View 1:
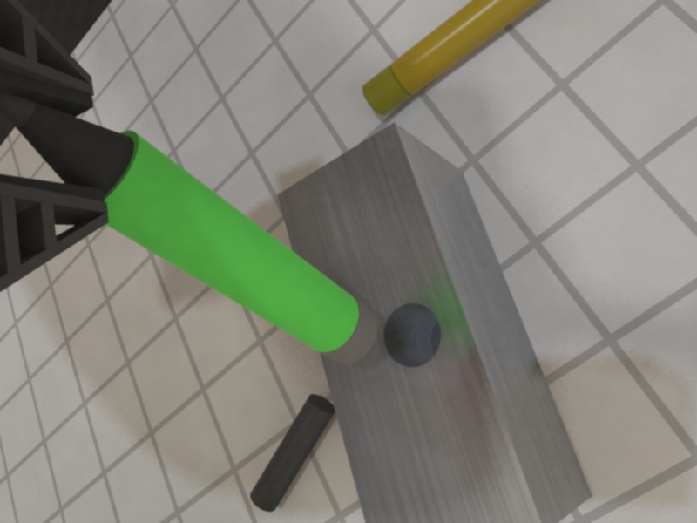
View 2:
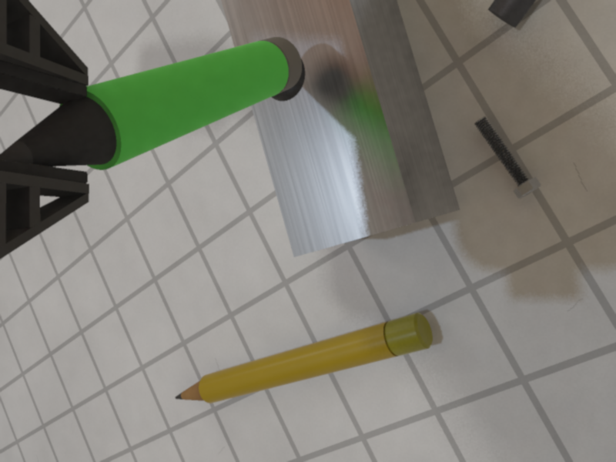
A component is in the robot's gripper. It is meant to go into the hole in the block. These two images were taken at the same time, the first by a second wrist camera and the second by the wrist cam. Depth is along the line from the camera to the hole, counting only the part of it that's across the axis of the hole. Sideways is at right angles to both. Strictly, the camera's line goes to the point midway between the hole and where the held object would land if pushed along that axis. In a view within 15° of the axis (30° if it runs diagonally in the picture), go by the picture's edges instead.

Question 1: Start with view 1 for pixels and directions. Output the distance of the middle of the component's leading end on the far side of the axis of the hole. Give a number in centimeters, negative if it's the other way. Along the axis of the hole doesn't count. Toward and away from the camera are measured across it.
+0.88
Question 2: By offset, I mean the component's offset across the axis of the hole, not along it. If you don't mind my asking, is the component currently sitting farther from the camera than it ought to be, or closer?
farther
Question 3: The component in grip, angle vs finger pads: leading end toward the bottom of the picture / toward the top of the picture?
Down
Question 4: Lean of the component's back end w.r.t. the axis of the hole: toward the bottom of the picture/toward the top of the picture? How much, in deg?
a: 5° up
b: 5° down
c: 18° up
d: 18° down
c
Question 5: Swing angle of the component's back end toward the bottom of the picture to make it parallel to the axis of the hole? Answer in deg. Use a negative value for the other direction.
+18
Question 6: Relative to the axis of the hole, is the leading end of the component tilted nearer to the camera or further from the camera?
Nearer
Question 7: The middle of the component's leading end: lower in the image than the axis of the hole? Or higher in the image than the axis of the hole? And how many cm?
Lower, 0.19 cm
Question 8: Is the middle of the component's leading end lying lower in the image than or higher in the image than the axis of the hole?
Lower
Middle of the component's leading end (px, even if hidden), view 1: (352, 335)
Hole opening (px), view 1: (411, 334)
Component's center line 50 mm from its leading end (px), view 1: (214, 242)
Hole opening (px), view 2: (283, 75)
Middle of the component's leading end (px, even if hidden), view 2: (280, 63)
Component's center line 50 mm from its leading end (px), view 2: (175, 100)
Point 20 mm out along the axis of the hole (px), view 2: (247, 66)
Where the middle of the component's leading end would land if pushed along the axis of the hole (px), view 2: (306, 71)
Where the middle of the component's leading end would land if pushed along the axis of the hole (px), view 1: (382, 338)
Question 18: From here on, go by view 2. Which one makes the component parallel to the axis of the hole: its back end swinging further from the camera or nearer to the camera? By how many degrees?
Further, 8°
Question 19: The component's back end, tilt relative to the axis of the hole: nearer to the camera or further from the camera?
Nearer
